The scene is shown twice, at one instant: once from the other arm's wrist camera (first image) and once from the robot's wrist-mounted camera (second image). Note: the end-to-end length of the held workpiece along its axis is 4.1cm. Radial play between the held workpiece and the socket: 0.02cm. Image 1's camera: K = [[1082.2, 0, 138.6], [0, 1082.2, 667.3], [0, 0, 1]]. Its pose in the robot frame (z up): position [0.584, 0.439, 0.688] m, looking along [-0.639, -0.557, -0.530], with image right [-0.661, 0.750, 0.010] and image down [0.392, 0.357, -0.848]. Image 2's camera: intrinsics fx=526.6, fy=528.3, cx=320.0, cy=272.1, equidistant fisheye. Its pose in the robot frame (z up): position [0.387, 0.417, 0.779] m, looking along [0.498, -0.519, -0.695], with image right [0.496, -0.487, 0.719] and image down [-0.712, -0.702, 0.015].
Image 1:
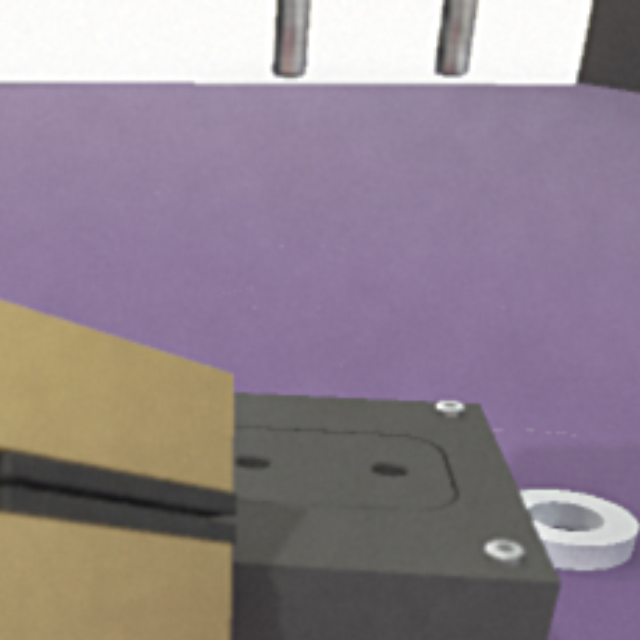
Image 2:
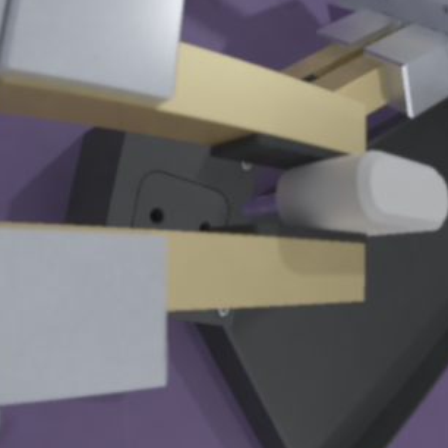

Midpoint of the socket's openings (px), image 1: (321, 465)
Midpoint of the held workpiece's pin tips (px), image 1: (369, 76)
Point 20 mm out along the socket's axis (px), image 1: (336, 319)
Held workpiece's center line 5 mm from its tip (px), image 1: (374, 26)
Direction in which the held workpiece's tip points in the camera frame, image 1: [0.00, 0.83, 0.56]
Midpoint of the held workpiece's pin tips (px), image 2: (277, 211)
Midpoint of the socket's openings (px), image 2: (182, 223)
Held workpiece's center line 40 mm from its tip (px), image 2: (410, 192)
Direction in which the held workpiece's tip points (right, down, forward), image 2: [-0.73, 0.02, 0.69]
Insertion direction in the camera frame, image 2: [-0.72, -0.02, 0.69]
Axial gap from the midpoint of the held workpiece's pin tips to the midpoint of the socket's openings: 47.8 mm
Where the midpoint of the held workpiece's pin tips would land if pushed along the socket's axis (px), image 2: (179, 222)
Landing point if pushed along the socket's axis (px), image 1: (327, 465)
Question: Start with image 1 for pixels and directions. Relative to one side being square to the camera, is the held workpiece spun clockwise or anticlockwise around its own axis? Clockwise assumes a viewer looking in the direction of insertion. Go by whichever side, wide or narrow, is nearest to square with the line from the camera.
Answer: Anticlockwise
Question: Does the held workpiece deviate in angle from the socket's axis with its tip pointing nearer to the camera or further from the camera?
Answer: Further
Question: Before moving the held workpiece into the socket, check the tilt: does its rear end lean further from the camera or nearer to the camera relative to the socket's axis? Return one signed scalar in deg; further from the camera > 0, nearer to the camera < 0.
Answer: -2
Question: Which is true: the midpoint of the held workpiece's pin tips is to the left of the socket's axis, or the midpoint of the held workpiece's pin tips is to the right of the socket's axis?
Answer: Right
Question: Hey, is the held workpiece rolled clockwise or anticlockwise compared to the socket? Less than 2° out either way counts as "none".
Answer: Anticlockwise
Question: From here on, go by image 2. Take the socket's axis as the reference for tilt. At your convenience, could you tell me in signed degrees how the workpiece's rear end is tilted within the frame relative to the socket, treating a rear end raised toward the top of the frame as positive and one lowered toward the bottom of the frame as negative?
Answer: +2°
